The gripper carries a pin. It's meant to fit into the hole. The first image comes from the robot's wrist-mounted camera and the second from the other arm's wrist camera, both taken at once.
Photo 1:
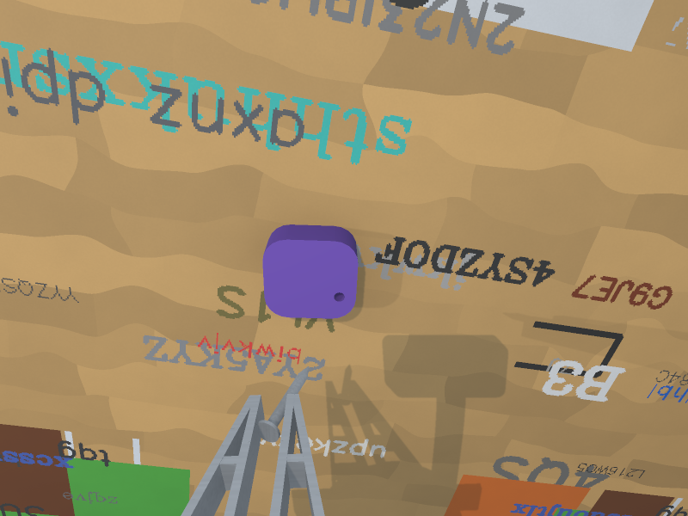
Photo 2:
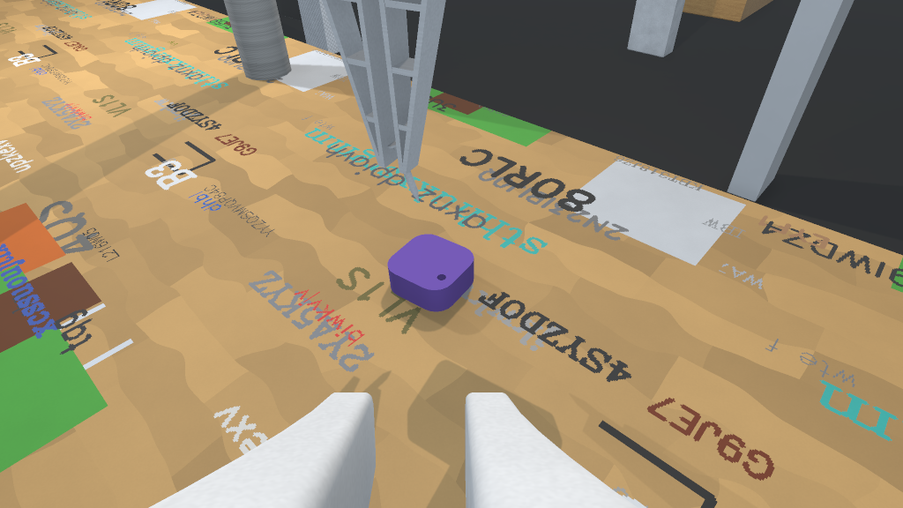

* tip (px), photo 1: (308,366)
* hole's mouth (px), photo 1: (339,297)
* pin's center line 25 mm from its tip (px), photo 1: (274,420)
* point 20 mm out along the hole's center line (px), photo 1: (339,324)
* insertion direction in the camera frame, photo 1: [-0.02, -0.46, 0.89]
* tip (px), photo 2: (418,201)
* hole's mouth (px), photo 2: (441,277)
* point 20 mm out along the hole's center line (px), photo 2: (440,248)
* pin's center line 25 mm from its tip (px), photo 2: (399,152)
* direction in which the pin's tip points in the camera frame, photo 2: [0.32, 0.83, 0.45]
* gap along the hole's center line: 45 mm
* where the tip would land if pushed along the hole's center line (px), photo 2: (424,270)
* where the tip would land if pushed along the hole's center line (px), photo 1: (314,297)

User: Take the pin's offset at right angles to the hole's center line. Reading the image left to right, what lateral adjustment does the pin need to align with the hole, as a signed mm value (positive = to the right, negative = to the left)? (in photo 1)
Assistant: +11 mm

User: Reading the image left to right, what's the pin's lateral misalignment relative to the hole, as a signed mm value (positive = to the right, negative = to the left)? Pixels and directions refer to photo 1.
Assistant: -11 mm

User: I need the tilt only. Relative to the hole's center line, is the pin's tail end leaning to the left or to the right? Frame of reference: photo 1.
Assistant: left

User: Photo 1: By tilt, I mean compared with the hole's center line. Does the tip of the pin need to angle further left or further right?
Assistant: Further left
